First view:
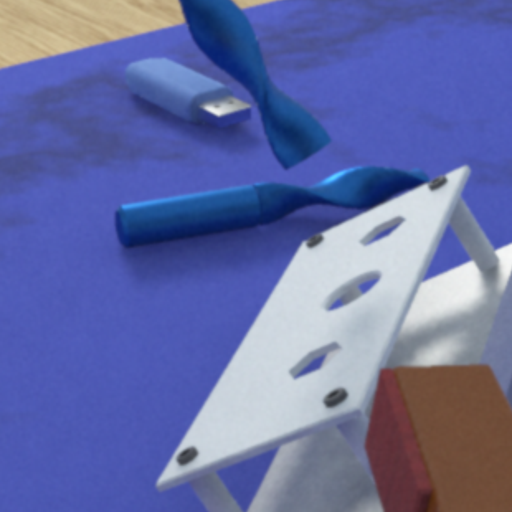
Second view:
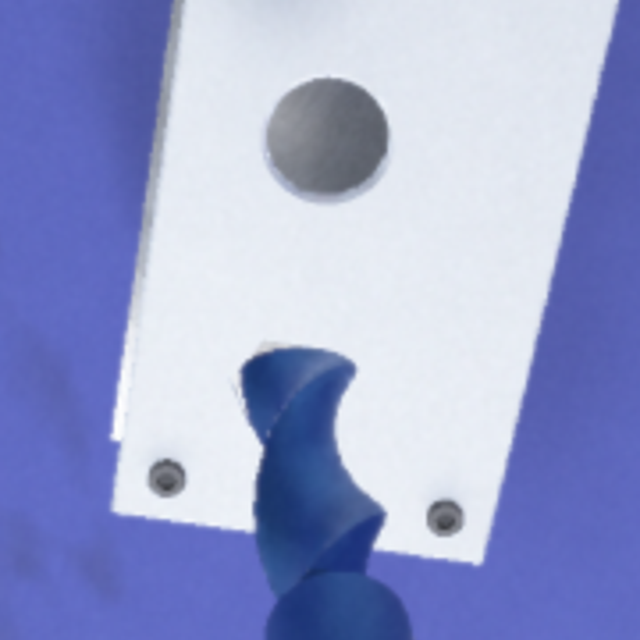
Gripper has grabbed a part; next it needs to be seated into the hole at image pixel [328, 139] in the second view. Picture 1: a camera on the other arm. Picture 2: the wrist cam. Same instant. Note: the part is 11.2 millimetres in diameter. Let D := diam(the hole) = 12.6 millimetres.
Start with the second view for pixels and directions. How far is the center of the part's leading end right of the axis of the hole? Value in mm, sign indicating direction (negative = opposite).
-4.6

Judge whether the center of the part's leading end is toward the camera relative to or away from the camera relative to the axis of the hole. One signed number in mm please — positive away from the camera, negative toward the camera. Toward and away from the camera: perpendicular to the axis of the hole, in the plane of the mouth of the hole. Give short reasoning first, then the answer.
The second view: leading end at [298, 371], hole at [328, 139]
The first view: leading end at [308, 155], hole at [351, 290]
Let g be the gap along the axis, d the offset away from the second view's camera, and s the offset to the right in the second view
s ≈ -4.6 mm
In the second view it looks 21.0 mm out along the axis: 0.3 g + 0.95 d + 0.03 s = 21.0
In the first view it looks 27.3 mm out along the axis: 0.96 g + 0.28 d + 0.06 s = 27.3
Solving: g = 24.5 mm, d = 14.5 mm
Answer: 14.5

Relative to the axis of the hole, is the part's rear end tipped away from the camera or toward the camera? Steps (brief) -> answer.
If it were straight, the part would be seen about 24° from end-on
It's seen about 26° from end-on
Its rear end leans 26 - 24 = 2° away from the camera, so its leading end points toward the camera
Answer: Away

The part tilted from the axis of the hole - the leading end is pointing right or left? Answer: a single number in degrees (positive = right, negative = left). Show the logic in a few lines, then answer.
Leading end at [298, 371]
30 mm back along its center line: [321, 526]
If it were straight, that would be at [305, 516]
The difference has a component of 15.2 px right
At about 12.07 px/mm, that's 15.2 / 12.07 = 1.3 mm
Its rear end leans asin(1.3 / 30) = 2° that way, so its leading end points left
Answer: -2

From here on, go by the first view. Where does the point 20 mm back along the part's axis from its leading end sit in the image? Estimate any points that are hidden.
[251, 73]

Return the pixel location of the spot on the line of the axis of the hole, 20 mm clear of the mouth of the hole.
[296, 206]

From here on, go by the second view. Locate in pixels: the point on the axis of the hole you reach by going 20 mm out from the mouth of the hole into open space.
[335, 206]

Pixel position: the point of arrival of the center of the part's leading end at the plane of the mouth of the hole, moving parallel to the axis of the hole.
[293, 276]

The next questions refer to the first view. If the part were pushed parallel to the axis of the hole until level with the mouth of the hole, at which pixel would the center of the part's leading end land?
[372, 255]
